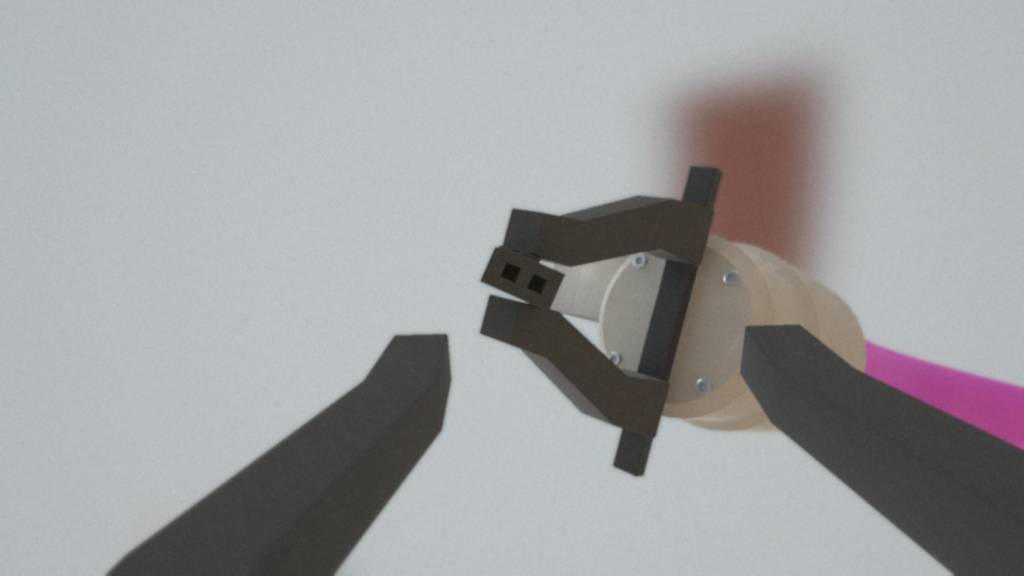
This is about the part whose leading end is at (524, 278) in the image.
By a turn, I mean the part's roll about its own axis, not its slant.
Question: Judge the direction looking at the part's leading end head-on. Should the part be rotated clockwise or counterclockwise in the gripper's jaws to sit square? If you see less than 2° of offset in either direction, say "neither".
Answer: counterclockwise

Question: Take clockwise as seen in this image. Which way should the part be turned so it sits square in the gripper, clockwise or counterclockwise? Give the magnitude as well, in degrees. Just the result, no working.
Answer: counterclockwise, 9.3°
